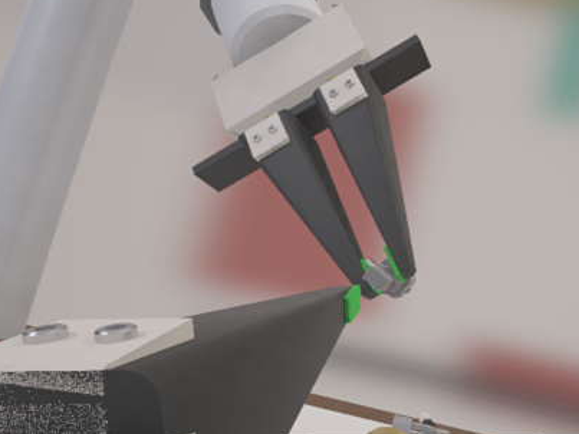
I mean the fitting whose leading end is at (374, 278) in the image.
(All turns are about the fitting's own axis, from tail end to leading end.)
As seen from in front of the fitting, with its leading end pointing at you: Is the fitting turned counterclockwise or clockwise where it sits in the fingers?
Counterclockwise
